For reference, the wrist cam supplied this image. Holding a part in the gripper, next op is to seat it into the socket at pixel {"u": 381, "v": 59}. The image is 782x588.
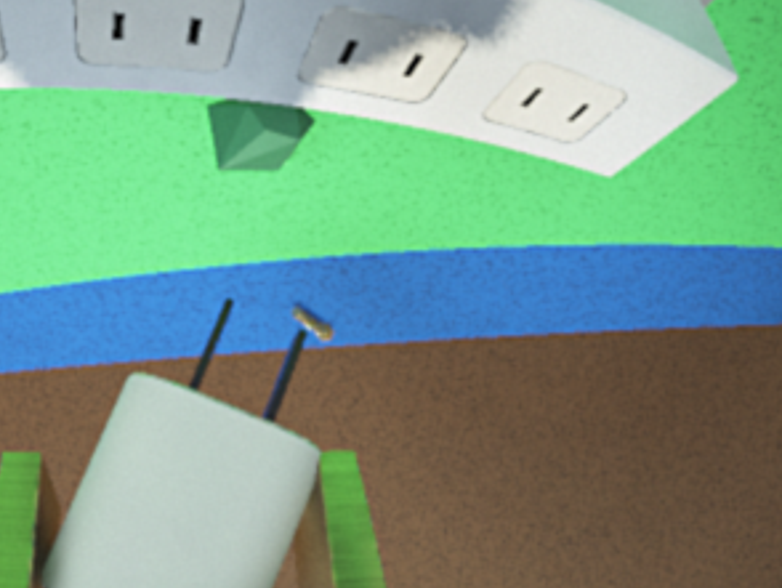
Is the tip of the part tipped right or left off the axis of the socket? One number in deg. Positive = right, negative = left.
20

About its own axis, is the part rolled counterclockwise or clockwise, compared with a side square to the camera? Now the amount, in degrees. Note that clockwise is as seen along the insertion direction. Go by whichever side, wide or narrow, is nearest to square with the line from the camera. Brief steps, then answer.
Across its tip, its midline runs from (224, 302) to (304, 336)
Square to the camera, that would run from (224, 303) to (304, 335)
So it's rolled about 2° clockwise
Answer: 2° clockwise

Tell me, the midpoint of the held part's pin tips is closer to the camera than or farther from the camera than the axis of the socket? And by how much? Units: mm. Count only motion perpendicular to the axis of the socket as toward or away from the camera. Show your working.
Tip at (264, 319), socket at (381, 59)
Gap along the axis ≈ 45.6 mm
Pushed straight in, it lands at (255, 96)
Its miss has a component of 27.3 px farther from the camera
Scale that way ≈ 3.37 px/mm
Offset = 27.3 / 3.37 = 8.1 mm
Answer: 8.1 mm farther

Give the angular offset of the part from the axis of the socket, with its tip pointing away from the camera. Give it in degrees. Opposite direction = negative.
7

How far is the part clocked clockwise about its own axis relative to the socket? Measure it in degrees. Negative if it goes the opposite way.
-4

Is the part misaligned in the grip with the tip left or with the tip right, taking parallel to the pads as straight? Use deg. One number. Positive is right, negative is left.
23
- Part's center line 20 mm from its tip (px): (219, 431)
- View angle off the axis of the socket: 49°
